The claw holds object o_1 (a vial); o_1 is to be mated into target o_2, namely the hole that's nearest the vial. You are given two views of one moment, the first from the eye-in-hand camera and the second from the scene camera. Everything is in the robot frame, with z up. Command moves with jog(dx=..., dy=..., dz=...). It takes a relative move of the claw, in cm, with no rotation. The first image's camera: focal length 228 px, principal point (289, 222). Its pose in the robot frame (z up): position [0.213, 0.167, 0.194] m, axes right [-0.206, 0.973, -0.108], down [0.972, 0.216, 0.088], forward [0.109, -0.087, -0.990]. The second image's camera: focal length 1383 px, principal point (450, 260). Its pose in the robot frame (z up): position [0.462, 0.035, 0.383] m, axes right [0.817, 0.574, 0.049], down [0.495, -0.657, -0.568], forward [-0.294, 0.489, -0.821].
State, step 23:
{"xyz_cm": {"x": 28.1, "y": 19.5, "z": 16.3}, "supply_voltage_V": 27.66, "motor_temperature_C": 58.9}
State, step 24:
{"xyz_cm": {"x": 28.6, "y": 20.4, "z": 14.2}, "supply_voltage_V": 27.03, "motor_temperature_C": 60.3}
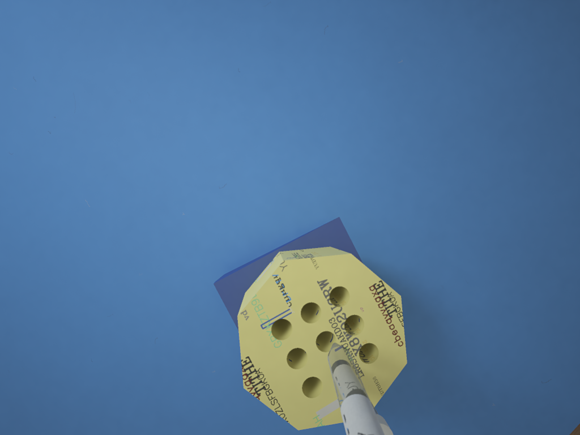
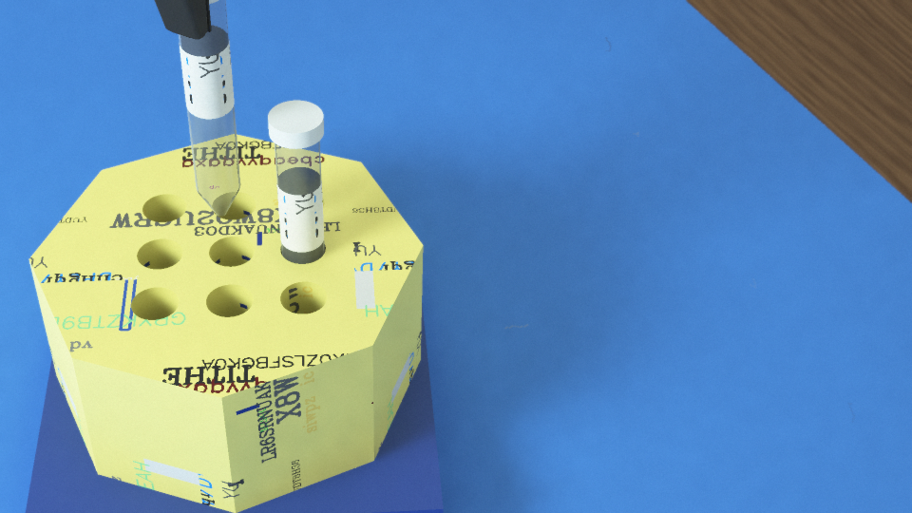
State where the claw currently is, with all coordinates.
{"x": 28.6, "y": 20.4, "z": 14.2}
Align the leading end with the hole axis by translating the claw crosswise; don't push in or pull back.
jog(dx=0.4, dy=-0.1, dz=0.1)
